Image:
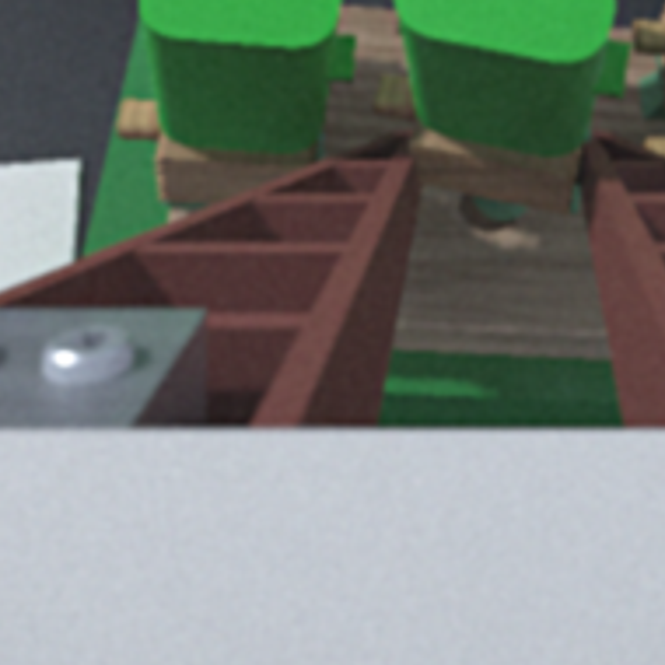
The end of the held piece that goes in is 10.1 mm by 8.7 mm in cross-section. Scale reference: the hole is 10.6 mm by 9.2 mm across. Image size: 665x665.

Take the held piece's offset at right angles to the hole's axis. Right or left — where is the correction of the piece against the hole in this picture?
Left
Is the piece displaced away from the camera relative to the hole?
No
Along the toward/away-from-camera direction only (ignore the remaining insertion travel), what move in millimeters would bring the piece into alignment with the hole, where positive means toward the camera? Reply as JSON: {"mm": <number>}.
{"mm": -2.4}
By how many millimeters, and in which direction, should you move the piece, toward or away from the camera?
2.4 mm away from the camera
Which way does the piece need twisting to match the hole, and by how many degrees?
Counterclockwise, 12°
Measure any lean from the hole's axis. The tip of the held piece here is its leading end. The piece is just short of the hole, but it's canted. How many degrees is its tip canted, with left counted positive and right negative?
-7°
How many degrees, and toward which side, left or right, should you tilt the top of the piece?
7 degrees, right
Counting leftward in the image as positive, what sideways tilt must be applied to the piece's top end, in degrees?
-7°
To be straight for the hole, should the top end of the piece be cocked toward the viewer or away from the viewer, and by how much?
Away from the viewer, 8°
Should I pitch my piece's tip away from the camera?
No.
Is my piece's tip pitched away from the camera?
Yes.
